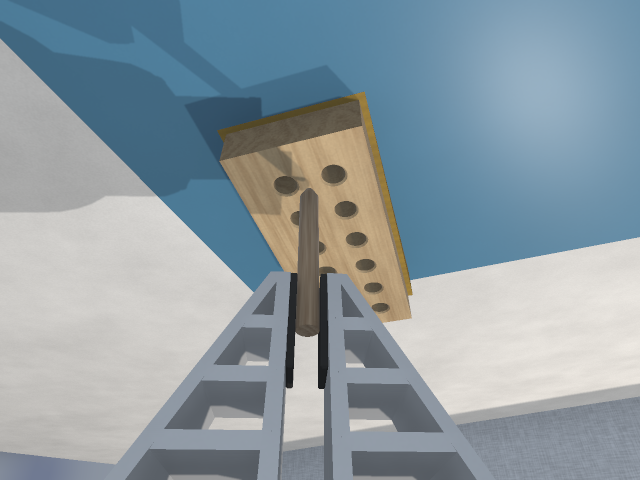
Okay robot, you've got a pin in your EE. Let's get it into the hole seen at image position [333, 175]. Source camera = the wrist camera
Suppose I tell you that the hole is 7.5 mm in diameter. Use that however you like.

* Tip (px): (309, 190)
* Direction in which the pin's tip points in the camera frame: [-0.02, -0.74, 0.67]
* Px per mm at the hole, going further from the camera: 2.5
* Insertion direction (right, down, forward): [-0.01, -0.74, 0.67]
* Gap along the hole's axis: 2.6 mm
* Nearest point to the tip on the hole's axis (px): (333, 181)

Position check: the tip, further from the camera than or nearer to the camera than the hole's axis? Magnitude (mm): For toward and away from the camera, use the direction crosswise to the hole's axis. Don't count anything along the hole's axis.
3.7 mm further

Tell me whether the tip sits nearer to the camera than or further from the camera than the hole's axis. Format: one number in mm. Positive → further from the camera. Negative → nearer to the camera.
3.7

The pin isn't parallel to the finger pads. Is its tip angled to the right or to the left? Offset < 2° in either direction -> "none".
none

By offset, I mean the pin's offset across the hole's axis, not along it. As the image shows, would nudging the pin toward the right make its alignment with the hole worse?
No

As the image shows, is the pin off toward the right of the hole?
No
